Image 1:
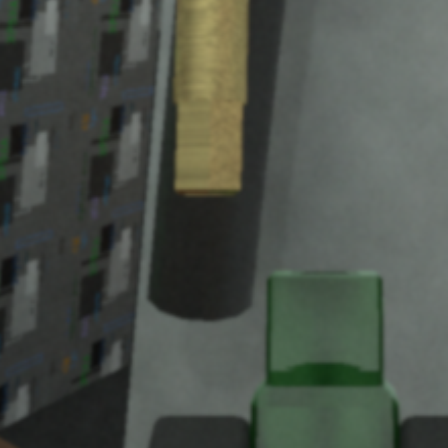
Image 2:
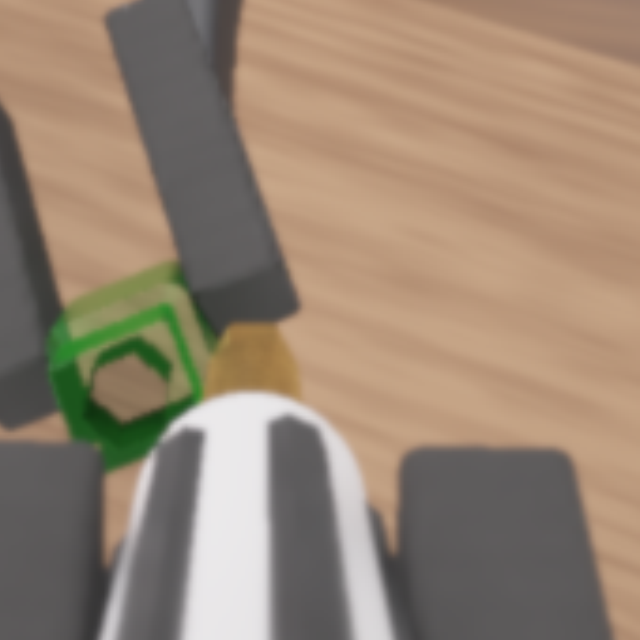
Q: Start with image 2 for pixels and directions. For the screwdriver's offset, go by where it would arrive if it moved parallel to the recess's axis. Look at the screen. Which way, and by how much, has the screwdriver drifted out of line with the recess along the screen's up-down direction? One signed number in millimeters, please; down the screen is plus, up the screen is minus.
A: -5.1 mm
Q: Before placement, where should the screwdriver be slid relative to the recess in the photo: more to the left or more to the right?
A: It should be slid more to the left.
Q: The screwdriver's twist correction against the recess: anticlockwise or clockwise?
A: The twist correction is anticlockwise.
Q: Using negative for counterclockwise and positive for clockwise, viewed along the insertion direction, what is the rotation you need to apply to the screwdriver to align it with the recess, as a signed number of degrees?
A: -22.1°
